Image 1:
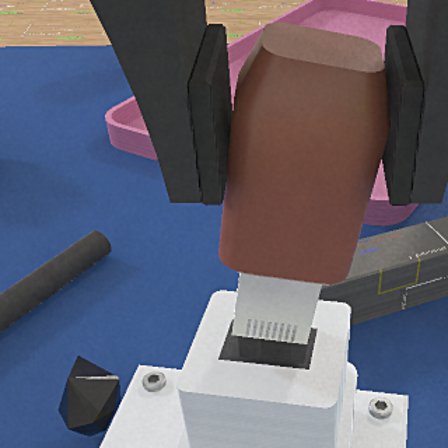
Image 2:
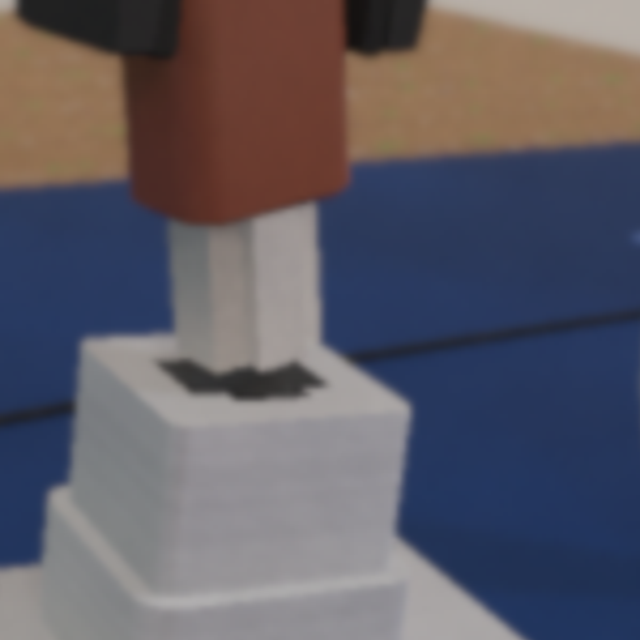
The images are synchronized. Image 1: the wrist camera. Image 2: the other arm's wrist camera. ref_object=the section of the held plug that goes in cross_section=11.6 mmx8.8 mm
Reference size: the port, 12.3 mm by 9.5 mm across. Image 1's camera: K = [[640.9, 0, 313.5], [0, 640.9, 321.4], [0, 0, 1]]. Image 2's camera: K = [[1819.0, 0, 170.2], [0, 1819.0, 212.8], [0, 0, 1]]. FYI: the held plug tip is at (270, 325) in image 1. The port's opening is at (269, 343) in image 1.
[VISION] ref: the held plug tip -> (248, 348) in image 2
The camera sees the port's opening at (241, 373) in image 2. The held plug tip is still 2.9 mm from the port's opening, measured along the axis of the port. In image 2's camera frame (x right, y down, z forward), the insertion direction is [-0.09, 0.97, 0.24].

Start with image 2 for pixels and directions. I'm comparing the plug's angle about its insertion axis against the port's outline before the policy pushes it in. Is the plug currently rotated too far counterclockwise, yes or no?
Yes.
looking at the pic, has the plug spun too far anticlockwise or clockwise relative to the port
anticlockwise
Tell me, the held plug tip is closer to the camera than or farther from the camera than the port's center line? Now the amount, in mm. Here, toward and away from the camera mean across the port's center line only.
closer, 1.0 mm
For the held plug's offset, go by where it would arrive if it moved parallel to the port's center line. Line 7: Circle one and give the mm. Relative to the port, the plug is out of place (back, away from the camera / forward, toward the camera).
Forward, toward the camera, 1.0 mm
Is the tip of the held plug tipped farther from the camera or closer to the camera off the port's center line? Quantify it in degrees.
farther, 5 degrees
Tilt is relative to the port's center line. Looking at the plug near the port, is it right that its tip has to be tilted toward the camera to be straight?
Yes
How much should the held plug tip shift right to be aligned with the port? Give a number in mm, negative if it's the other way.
-0.4
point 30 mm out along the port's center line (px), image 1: (260, 175)
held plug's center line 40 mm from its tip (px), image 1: (317, 79)
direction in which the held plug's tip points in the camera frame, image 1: [-0.18, 0.71, 0.68]
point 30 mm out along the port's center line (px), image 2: (275, 57)
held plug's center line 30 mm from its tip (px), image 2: (231, 31)
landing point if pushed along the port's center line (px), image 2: (245, 377)
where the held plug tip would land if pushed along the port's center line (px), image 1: (270, 339)
